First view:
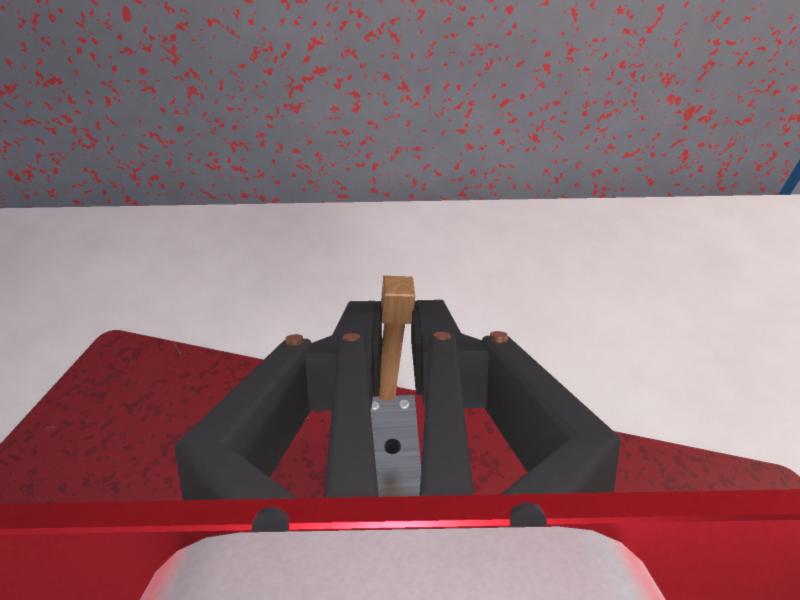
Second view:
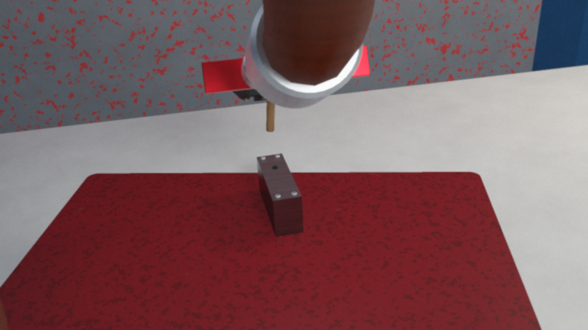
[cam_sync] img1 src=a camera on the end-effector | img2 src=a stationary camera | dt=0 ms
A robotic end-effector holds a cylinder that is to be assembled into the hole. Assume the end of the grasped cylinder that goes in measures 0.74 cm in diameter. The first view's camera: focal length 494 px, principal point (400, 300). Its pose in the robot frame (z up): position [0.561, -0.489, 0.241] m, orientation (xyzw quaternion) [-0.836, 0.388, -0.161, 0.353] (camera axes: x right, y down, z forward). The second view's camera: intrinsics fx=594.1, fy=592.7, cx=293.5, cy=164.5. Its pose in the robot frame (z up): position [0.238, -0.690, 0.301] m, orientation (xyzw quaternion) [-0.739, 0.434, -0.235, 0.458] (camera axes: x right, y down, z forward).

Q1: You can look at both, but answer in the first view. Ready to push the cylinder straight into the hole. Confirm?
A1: Not yet. Tilt the cylinder's tail end 6° left and 2° to the near side, pivoting on its leading end. Shift the cylinder 1.8 mm right and 2.2 mm to the near side. Then guide it straight in.
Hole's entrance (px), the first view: (392, 446)
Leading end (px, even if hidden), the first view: (386, 394)
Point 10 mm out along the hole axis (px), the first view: (392, 434)
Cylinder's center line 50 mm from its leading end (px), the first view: (397, 302)
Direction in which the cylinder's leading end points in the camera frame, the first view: [-0.09, 0.74, 0.66]
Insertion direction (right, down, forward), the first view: [0.01, 0.72, 0.70]
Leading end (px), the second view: (270, 130)
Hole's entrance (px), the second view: (275, 167)
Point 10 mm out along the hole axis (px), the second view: (274, 158)
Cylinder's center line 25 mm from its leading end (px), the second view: (270, 104)
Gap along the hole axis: 37.4 mm
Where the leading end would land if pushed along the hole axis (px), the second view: (272, 166)
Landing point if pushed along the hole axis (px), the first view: (388, 442)
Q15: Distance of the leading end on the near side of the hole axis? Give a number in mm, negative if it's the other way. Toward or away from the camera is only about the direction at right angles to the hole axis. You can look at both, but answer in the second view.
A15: -1.9
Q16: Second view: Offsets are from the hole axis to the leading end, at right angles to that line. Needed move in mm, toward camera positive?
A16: 1.9 mm
